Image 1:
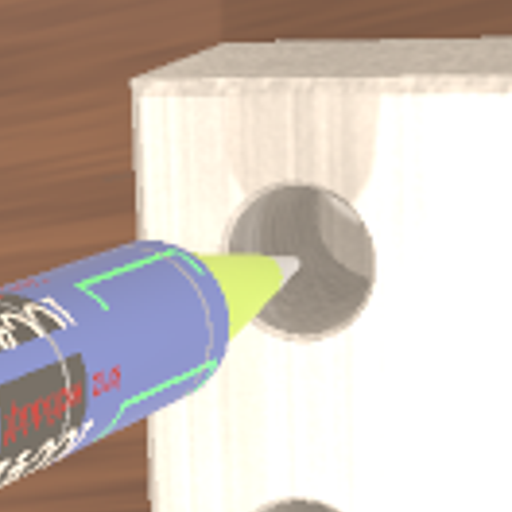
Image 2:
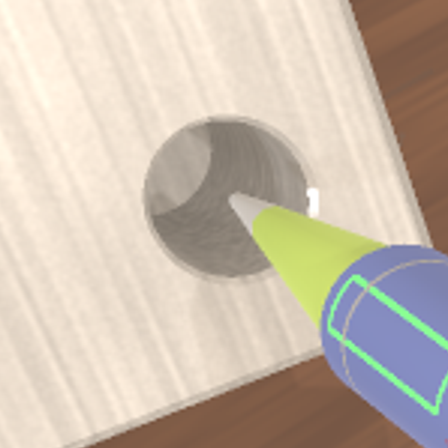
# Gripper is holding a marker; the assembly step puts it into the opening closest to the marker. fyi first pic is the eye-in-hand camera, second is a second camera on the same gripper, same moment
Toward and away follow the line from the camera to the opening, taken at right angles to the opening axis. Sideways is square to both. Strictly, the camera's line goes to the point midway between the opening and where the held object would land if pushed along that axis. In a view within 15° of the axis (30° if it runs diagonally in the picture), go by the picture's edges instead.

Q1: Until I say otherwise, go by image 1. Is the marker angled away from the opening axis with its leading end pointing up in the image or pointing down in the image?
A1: Down
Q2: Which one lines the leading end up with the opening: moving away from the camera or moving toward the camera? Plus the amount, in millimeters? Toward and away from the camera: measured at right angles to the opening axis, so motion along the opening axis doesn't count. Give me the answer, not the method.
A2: Toward, 0.3 mm
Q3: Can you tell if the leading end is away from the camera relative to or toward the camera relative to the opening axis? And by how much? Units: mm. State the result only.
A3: Away, 0.3 mm
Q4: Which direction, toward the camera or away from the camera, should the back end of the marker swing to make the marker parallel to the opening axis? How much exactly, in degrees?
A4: Away, 3°
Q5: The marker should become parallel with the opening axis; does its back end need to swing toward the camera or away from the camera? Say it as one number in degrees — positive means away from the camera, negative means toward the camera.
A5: 3
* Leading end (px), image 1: [292, 263]
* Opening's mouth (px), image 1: [296, 262]
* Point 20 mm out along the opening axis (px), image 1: [218, 309]
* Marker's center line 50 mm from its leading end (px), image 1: [81, 351]
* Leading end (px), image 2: [236, 200]
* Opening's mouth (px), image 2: [233, 201]
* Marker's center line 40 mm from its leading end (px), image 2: [427, 342]
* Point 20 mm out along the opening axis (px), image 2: [321, 253]
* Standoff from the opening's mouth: 0.2 mm
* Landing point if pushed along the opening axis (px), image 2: [236, 199]
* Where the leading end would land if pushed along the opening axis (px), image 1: [293, 263]
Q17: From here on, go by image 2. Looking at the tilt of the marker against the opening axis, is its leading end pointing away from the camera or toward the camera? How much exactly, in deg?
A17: Toward, 3°
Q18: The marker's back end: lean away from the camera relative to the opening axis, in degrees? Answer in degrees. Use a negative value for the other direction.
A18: 3
